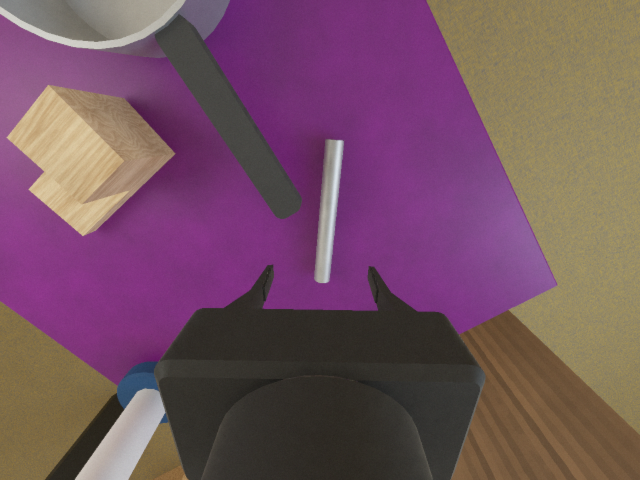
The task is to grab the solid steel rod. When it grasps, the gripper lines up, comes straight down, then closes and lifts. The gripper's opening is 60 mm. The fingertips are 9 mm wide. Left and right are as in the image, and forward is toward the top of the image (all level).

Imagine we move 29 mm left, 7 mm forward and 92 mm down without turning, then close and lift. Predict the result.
A finger hits the solid steel rod on the way in.
